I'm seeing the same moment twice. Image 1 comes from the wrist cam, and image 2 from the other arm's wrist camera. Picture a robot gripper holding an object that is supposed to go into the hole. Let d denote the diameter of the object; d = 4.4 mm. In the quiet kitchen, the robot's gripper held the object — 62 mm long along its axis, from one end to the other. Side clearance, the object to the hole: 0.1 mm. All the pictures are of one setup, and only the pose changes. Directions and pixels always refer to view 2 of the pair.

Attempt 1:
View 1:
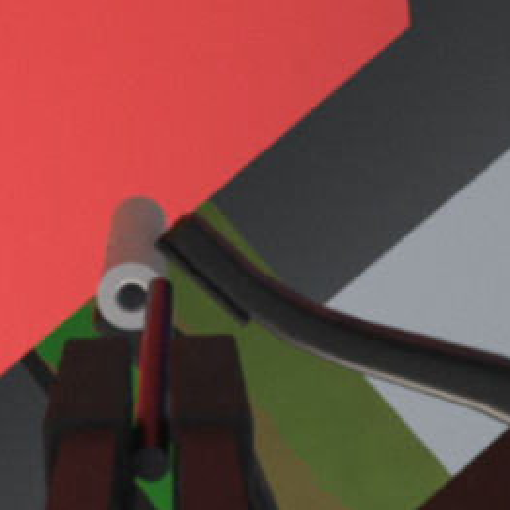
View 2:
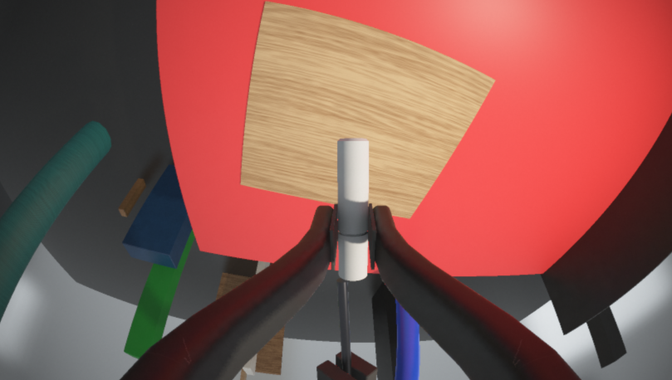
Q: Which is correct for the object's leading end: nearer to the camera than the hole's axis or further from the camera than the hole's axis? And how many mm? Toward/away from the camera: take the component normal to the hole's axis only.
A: 2.3 mm nearer
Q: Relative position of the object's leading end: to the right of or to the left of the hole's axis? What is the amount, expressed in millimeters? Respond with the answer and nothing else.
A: 4.3 mm left
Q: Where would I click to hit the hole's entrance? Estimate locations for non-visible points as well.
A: [352, 274]
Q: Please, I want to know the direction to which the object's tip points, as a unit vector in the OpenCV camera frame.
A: [-0.04, -0.99, -0.15]

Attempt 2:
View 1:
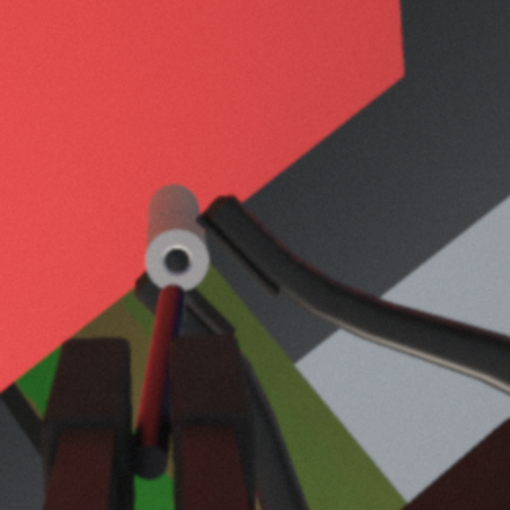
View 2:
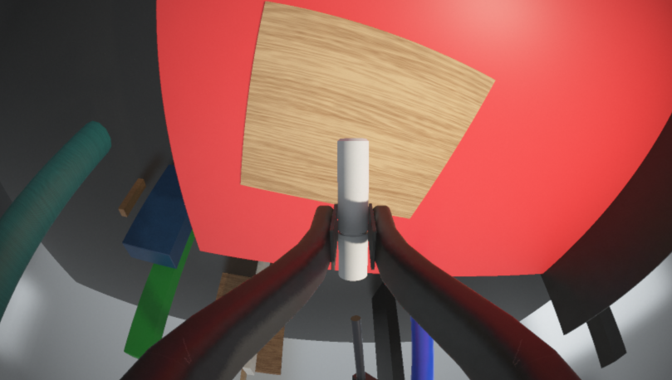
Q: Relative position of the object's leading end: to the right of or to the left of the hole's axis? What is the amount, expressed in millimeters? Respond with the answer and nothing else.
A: 1.4 mm right
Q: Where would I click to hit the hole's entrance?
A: [352, 274]
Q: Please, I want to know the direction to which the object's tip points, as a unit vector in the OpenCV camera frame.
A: [-0.09, -0.98, -0.16]

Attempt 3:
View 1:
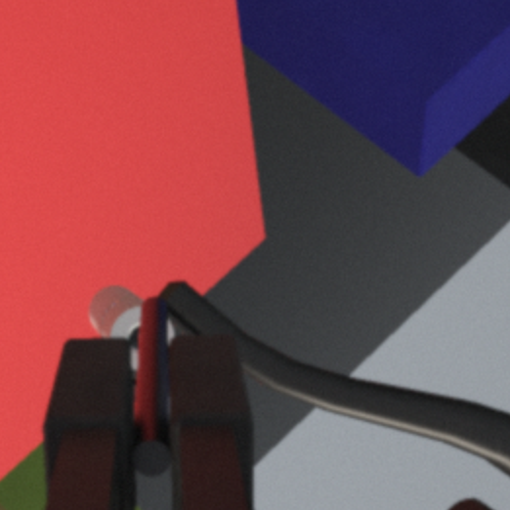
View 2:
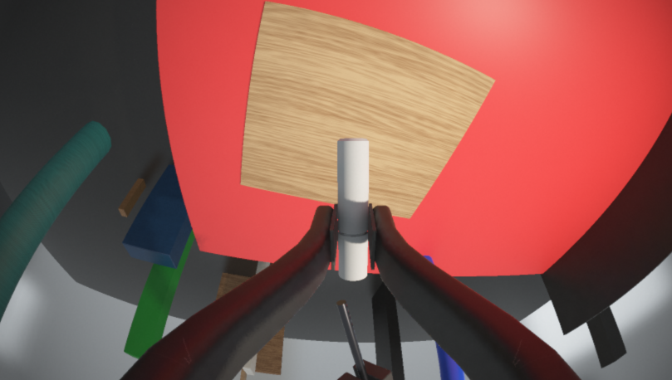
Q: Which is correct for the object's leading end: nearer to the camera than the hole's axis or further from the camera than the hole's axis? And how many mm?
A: 4.6 mm further
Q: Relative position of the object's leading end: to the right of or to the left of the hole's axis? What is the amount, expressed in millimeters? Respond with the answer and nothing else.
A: 5.0 mm left
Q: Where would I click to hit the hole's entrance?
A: [352, 274]
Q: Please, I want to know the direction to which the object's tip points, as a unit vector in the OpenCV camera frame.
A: [-0.23, -0.96, -0.13]

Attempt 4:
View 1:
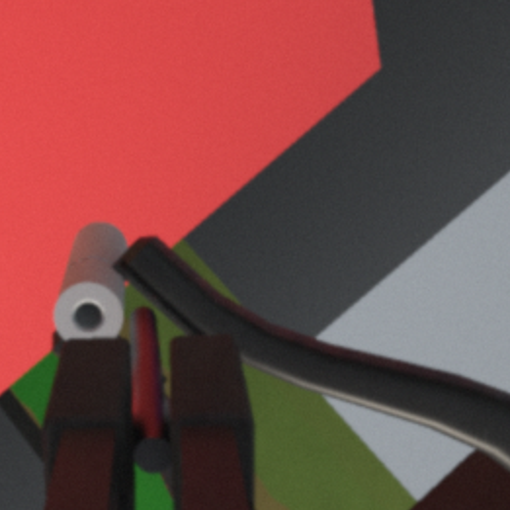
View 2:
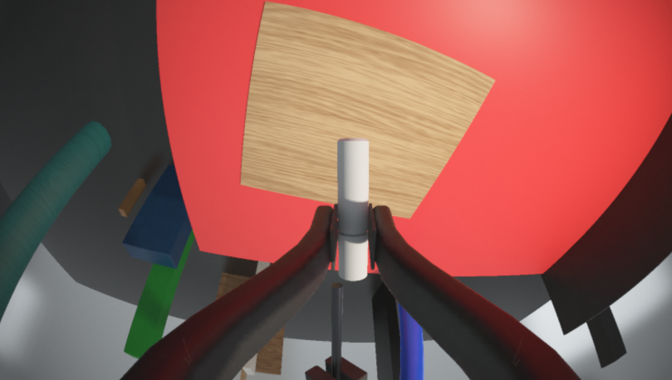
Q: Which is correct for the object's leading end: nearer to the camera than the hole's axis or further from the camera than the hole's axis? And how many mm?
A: 6.7 mm nearer
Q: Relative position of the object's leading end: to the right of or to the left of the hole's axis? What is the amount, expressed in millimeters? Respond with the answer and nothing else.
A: 6.1 mm left
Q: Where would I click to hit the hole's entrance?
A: [352, 274]
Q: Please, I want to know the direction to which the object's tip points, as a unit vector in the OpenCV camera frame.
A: [0.02, -0.99, -0.16]
